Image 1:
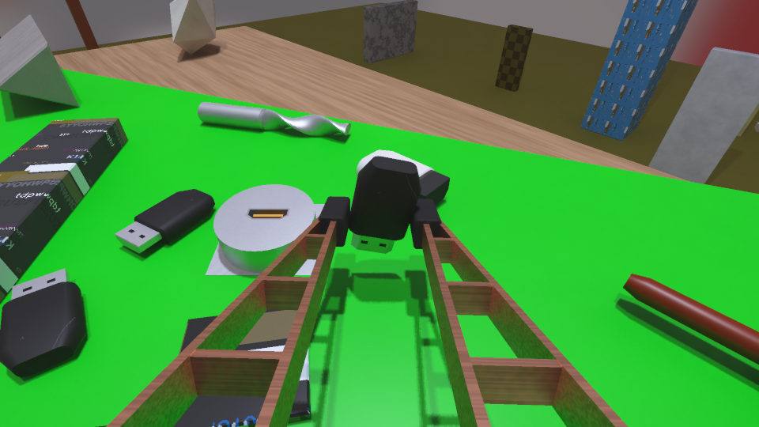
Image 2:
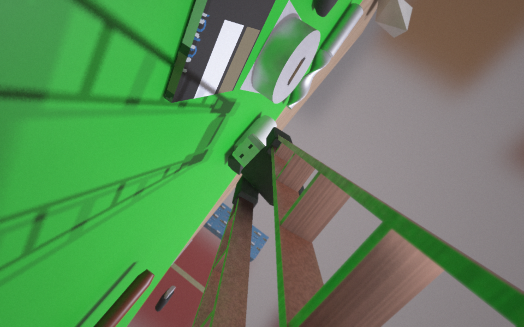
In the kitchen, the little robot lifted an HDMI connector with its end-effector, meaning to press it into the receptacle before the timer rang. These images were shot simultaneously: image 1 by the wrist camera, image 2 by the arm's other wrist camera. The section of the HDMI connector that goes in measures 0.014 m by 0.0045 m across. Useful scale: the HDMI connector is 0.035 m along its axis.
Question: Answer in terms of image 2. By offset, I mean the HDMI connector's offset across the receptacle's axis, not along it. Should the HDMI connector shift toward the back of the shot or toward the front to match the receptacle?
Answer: Toward the back
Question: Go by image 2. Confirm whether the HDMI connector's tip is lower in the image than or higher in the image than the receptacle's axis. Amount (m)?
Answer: 0.0414 m lower
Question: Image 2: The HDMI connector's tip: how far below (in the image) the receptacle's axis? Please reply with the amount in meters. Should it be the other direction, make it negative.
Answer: 0.0414
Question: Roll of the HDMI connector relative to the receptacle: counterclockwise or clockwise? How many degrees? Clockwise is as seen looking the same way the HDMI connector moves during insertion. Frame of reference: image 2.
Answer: 2° clockwise
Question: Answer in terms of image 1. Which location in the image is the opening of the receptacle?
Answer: [267, 213]
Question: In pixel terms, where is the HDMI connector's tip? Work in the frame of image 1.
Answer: [371, 247]
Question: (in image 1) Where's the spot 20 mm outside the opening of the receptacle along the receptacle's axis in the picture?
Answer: [256, 170]
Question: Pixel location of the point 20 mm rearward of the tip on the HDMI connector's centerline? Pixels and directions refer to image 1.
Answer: [383, 204]
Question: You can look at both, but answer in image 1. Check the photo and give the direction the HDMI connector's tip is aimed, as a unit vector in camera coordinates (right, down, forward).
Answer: [-0.20, 0.72, 0.67]
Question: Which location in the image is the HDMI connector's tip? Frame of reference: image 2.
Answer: [241, 144]
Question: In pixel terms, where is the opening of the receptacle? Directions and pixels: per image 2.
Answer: [295, 71]
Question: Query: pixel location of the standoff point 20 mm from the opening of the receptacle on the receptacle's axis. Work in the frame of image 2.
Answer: [331, 94]
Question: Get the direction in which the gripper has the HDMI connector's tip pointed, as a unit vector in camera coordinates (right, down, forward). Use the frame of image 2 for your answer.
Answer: [-0.67, -0.73, 0.12]
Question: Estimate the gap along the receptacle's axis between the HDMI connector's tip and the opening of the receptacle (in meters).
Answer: 0.0014
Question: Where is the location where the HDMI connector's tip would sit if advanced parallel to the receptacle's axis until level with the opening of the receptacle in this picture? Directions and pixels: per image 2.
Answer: [239, 142]
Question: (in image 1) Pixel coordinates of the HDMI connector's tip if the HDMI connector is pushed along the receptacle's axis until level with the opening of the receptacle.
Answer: [371, 249]
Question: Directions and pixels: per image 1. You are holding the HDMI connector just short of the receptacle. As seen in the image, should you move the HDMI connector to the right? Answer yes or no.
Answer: No
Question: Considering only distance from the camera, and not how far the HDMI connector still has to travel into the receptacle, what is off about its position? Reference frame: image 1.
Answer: It is too close to the camera
